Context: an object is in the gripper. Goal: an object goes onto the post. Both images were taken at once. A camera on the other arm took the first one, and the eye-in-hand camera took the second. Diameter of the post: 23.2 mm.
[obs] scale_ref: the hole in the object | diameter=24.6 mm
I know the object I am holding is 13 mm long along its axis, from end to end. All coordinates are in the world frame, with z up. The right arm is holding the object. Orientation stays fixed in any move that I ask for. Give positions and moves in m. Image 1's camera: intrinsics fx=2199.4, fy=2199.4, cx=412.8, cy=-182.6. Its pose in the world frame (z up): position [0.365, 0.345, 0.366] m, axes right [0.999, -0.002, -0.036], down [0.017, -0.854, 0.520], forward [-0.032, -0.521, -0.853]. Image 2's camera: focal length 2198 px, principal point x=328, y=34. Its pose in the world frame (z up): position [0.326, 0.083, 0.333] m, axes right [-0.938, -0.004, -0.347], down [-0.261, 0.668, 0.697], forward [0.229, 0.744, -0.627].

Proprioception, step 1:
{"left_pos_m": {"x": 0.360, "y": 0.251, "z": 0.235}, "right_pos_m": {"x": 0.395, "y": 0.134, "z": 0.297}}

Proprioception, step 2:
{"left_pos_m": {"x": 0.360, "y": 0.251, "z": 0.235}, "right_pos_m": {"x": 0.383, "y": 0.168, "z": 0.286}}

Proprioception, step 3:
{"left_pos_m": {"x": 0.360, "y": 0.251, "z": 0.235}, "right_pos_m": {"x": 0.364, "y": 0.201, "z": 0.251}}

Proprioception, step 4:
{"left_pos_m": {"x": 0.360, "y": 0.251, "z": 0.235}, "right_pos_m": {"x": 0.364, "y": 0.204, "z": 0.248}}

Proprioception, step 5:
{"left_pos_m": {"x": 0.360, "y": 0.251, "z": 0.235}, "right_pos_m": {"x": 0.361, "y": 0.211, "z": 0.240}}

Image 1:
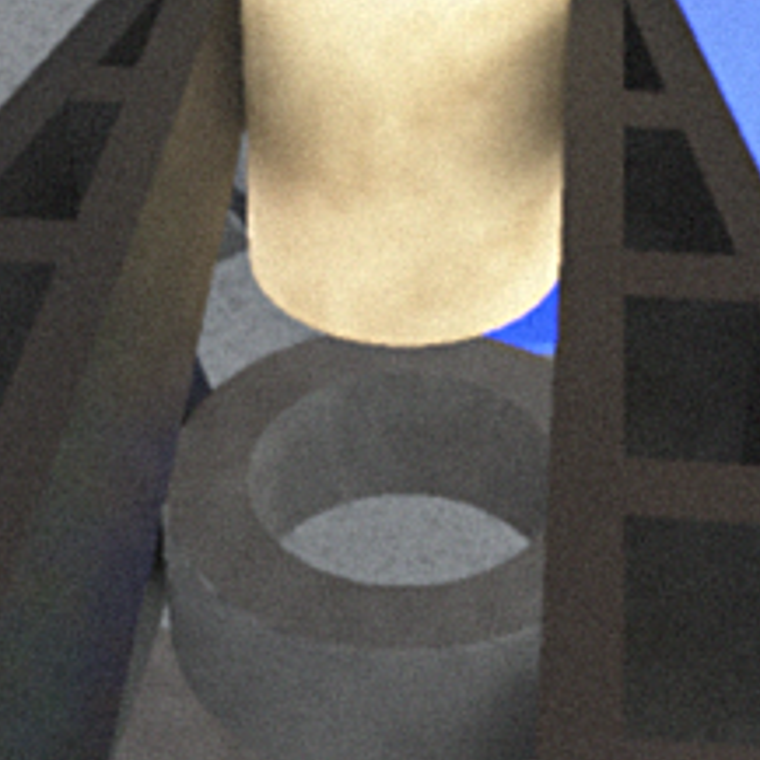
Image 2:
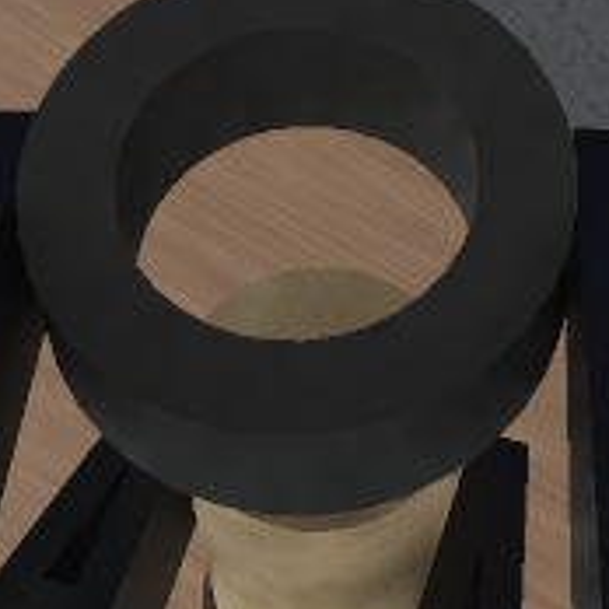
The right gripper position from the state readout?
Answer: {"x": 0.361, "y": 0.211, "z": 0.240}
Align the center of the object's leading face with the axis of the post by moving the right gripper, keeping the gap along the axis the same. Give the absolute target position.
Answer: {"x": 0.361, "y": 0.211, "z": 0.240}
